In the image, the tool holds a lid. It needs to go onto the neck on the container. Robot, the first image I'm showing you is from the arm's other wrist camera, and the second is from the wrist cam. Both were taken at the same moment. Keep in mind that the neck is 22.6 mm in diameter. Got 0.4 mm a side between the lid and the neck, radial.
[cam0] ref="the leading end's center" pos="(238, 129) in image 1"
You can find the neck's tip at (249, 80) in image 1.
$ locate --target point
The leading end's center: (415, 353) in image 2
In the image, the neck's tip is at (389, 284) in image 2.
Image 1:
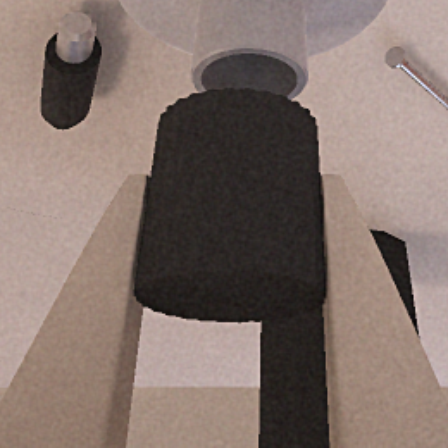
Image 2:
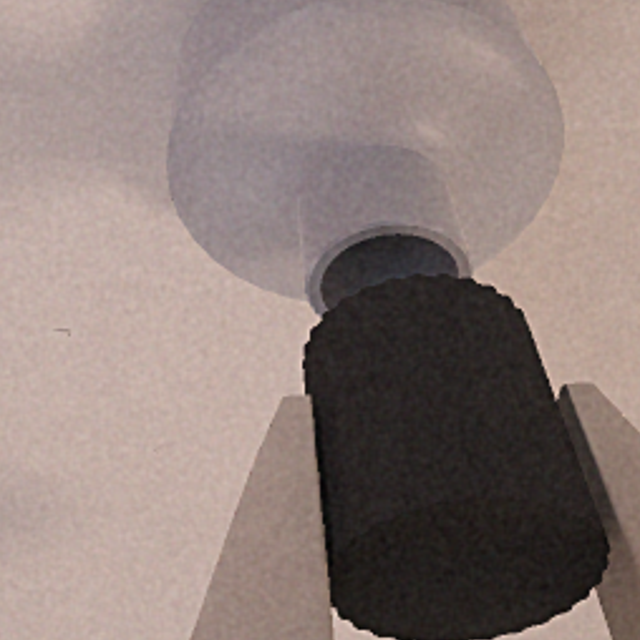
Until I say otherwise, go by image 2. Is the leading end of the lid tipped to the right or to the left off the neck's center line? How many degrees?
0°
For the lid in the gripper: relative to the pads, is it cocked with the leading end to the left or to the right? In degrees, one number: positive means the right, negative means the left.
0
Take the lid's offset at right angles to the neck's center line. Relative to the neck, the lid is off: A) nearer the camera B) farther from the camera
B
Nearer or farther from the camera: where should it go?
nearer
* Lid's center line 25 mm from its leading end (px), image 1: (231, 285)
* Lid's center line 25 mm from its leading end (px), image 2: (461, 558)
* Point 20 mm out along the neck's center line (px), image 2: (417, 416)
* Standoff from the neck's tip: 10.5 mm
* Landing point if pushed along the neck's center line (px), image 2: (401, 289)
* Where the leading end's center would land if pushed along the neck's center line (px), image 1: (240, 77)
